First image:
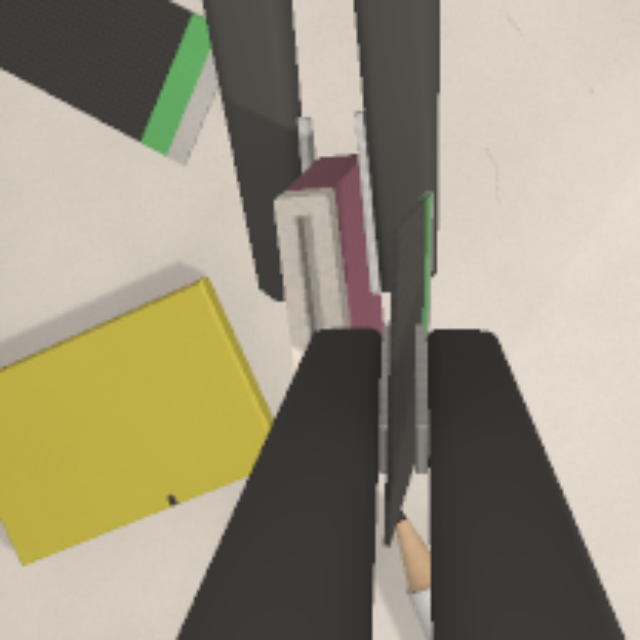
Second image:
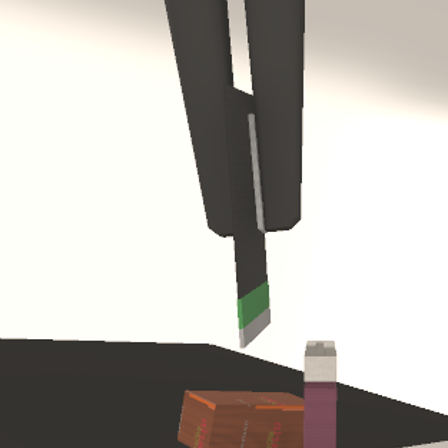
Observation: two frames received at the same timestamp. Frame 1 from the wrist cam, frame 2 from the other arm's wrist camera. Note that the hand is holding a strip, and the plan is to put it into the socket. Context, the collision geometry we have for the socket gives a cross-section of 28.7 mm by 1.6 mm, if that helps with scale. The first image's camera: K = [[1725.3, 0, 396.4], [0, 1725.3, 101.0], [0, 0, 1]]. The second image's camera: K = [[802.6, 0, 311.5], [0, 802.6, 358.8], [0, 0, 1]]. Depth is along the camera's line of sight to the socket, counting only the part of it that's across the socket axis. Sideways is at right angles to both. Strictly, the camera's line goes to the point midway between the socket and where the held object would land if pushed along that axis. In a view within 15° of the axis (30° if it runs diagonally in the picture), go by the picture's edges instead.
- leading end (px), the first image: (426, 311)
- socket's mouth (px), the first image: (316, 334)
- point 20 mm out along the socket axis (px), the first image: (286, 382)
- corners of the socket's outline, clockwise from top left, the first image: (296, 218), (309, 216), (337, 449), (324, 450)
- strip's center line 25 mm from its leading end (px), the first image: (411, 344)
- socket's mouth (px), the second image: (320, 347)
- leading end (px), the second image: (256, 334)
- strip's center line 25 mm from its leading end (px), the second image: (249, 217)
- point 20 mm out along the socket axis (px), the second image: (321, 256)
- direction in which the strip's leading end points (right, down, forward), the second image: [0.05, 0.97, 0.22]
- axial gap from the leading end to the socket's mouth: 3.0 mm
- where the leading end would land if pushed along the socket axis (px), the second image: (256, 348)
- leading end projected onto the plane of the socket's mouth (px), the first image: (429, 305)
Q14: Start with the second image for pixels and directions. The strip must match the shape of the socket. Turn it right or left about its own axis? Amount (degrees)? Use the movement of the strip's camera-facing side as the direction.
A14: 7 deg right
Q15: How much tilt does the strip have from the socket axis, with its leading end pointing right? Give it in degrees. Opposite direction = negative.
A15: 3
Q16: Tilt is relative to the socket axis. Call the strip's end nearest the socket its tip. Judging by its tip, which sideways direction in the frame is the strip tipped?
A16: Right
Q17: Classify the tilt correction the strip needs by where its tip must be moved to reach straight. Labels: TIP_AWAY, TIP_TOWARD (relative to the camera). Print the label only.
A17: TIP_TOWARD
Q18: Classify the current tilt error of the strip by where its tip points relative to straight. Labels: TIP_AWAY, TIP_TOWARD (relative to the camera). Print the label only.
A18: TIP_AWAY
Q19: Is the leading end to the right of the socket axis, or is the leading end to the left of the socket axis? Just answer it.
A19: left
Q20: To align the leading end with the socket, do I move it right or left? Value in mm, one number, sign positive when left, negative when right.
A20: -14.0
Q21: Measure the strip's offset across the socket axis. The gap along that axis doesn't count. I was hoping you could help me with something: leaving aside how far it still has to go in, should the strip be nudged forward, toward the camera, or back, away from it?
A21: back
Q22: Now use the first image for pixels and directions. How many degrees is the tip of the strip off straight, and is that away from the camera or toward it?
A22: 7°, away from the camera
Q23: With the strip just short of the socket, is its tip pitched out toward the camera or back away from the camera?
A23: Back away from the camera
